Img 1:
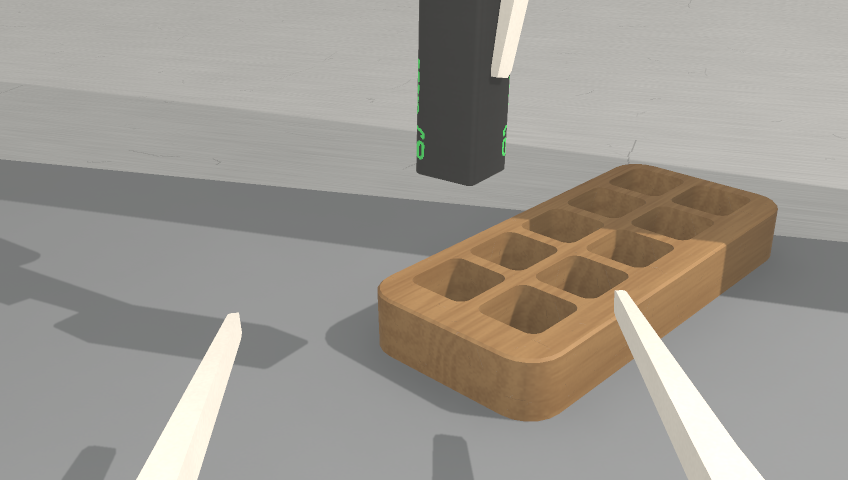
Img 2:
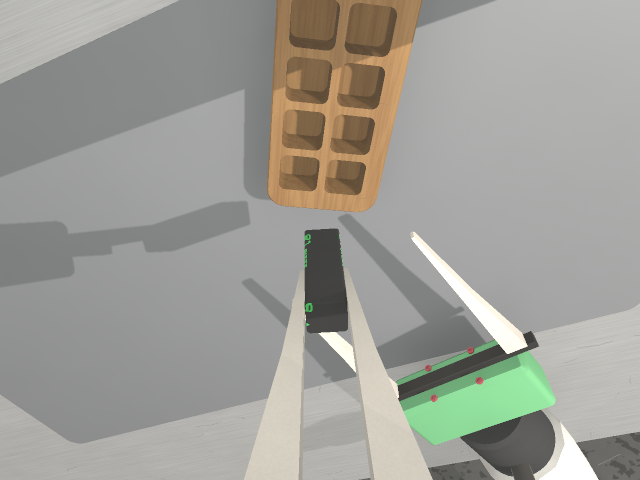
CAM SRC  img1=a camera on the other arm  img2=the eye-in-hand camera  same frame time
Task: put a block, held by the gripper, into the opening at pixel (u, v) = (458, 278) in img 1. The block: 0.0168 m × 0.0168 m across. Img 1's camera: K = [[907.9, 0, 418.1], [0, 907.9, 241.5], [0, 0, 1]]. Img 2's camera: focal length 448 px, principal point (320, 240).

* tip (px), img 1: (460, 171)
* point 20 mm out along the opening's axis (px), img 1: (458, 214)
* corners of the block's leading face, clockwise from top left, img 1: (415, 173), (450, 157), (504, 169), (471, 186)
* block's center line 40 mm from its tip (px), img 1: (466, 6)
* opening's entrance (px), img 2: (299, 173)
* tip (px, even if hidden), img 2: (322, 242)
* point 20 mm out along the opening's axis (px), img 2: (298, 193)
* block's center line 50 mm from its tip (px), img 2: (326, 316)
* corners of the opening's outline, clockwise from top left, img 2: (280, 154), (320, 158), (316, 191), (278, 188)
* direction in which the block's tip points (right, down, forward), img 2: [-0.03, -0.58, 0.81]
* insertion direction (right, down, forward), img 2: [-0.02, -0.62, 0.79]
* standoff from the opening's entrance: 40.4 mm
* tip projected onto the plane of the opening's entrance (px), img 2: (320, 197)
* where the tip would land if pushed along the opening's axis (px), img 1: (460, 313)

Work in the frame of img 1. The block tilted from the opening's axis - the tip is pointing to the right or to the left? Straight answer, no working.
left

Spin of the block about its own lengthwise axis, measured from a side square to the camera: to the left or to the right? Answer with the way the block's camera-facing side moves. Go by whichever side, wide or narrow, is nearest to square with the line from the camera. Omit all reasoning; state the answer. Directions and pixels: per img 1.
left

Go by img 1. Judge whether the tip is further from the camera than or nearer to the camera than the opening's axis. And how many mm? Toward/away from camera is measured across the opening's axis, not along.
nearer, 19.4 mm

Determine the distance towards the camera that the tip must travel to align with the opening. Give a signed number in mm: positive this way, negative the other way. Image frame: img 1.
-19.4

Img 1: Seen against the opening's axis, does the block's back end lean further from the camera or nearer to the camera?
further

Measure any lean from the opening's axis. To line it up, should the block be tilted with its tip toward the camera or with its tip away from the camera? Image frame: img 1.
Tilt it 2° with its tip away from the camera.

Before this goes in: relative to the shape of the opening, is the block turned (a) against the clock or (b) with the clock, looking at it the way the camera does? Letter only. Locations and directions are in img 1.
a

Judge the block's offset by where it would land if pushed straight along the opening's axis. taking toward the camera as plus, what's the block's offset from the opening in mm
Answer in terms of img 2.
-15.5 mm

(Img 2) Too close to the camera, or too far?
Too far.
